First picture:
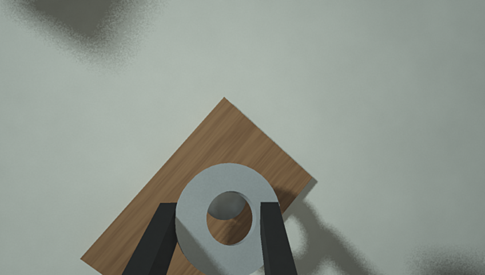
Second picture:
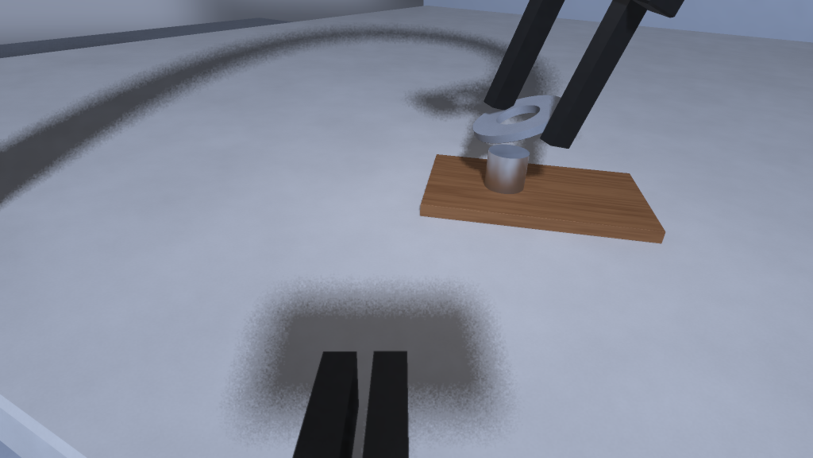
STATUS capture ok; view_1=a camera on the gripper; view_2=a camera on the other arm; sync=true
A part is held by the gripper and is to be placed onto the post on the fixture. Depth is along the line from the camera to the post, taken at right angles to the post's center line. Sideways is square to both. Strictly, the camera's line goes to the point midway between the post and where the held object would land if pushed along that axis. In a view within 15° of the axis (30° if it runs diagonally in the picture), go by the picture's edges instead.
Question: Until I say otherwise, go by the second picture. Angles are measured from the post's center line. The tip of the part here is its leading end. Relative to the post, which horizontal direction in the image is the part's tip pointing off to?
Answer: Right
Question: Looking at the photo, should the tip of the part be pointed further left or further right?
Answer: It should be pointed further left.
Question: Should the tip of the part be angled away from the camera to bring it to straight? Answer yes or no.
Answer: no
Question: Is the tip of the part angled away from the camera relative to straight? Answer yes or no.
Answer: yes
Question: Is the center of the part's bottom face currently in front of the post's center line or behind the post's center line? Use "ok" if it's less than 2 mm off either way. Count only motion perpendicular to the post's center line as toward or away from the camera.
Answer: behind
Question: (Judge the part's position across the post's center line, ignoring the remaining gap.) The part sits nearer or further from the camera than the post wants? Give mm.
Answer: Further, 3 mm.
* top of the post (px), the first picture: (225, 198)
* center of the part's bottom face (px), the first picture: (229, 217)
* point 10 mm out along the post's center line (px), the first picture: (227, 204)
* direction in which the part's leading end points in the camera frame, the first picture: [-0.34, 0.29, 0.89]
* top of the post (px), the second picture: (509, 151)
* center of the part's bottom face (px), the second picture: (519, 122)
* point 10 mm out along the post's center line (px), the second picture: (511, 133)
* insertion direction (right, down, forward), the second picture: [-0.04, 0.87, 0.49]
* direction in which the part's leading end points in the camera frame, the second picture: [0.32, 0.82, 0.48]
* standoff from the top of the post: 15 mm
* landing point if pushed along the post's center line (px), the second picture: (515, 149)
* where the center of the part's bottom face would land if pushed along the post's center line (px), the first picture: (225, 207)
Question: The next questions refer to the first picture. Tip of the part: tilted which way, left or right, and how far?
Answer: 16° to the left
